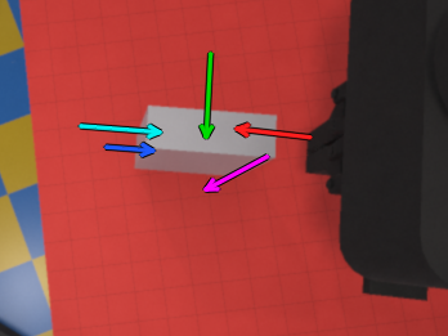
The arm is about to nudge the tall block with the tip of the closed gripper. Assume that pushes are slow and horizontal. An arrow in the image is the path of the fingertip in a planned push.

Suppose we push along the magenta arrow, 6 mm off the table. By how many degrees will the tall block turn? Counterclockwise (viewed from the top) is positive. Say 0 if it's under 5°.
-22
